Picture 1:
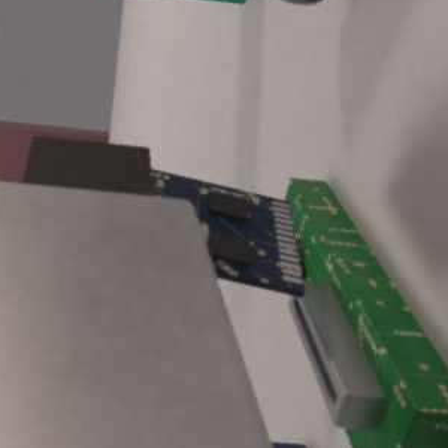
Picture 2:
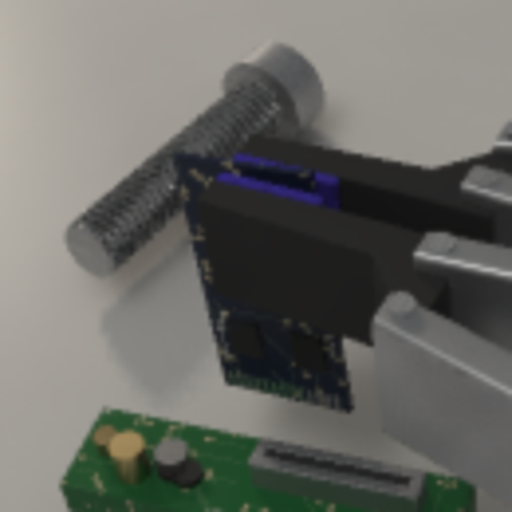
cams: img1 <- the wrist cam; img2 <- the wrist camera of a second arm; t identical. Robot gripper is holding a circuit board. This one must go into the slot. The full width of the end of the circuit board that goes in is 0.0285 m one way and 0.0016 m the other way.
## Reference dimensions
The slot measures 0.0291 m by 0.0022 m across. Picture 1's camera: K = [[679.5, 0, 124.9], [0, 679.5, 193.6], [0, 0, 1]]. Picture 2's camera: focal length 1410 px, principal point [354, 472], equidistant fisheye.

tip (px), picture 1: [295, 245]
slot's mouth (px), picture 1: [312, 344]
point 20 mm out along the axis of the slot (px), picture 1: [205, 335]
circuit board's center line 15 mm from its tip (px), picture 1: [221, 228]
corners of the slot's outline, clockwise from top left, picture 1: [294, 294], [336, 396], [333, 406], [292, 303]
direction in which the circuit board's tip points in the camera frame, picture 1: [0.97, 0.23, 0.03]
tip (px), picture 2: [288, 396]
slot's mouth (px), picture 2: [336, 466]
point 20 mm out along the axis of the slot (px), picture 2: [327, 394]
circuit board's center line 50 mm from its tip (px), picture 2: [244, 180]
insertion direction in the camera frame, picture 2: [0.08, 0.64, 0.76]
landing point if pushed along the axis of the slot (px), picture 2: [289, 405]
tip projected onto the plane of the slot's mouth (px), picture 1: [308, 246]
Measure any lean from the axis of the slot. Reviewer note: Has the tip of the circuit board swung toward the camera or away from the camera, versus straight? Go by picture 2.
The tip has swung 8° toward the camera.
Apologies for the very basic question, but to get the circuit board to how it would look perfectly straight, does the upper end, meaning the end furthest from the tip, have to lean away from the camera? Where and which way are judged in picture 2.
No
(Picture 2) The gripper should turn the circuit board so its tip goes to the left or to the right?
So the tip goes to the left.
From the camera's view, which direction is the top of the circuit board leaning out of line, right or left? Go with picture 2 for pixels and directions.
Left
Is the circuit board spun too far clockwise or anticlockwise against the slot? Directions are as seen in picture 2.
clockwise
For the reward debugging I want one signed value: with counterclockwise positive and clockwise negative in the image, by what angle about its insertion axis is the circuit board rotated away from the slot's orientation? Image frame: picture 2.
-8°
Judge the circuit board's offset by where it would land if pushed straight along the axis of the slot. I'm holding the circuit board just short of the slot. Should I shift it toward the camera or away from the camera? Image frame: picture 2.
I should shift it toward the camera.
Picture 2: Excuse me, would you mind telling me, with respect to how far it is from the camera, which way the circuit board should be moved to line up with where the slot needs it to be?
Nearer the camera
